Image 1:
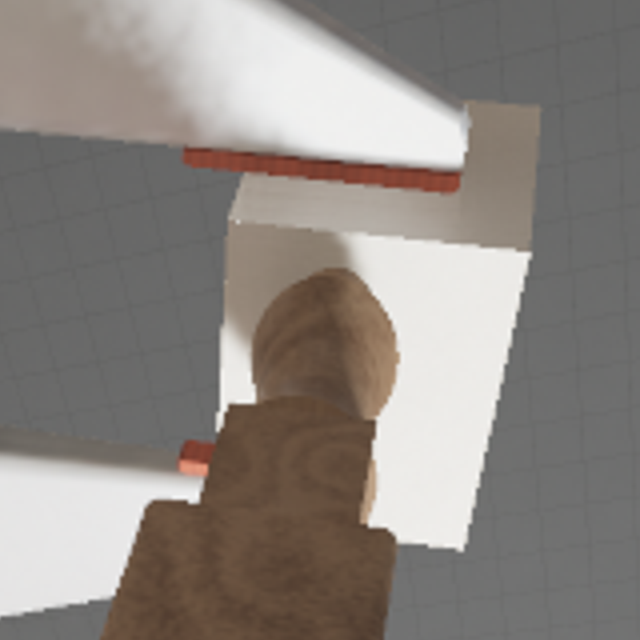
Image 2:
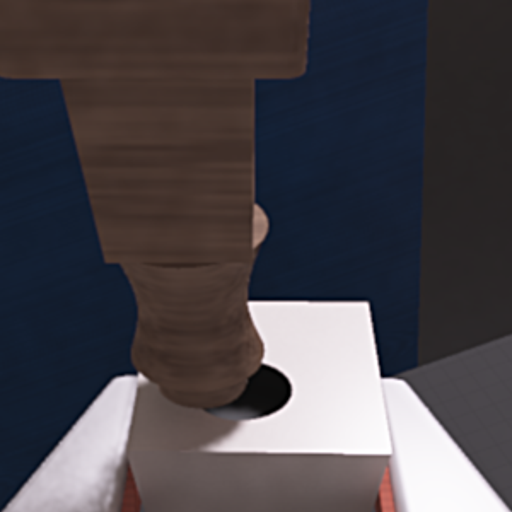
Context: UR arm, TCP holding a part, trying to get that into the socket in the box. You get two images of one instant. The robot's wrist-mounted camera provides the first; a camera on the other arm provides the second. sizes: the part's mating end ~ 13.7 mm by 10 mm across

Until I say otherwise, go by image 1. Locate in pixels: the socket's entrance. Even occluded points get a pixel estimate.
(321, 373)

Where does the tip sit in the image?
(333, 324)

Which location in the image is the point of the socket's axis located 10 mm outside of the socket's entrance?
(309, 425)

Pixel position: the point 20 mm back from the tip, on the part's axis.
(307, 431)

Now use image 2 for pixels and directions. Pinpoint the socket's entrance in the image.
(242, 389)

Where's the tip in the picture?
(201, 383)

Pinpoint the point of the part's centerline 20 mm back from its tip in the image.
(190, 283)

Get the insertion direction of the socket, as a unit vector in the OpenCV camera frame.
[0.01, 0.62, 0.78]

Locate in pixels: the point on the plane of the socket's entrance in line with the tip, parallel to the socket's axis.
(202, 385)

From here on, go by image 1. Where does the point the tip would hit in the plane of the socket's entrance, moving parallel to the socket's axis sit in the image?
(333, 323)

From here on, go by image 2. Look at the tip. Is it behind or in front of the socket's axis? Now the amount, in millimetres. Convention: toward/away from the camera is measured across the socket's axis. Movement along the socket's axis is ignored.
Behind, 1.3 mm

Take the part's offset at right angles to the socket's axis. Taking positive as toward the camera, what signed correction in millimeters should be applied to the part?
+1.3 mm

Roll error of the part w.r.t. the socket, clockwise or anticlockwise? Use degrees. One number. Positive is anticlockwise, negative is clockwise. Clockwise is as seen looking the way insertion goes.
0

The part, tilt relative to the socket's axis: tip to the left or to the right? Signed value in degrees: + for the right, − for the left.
0
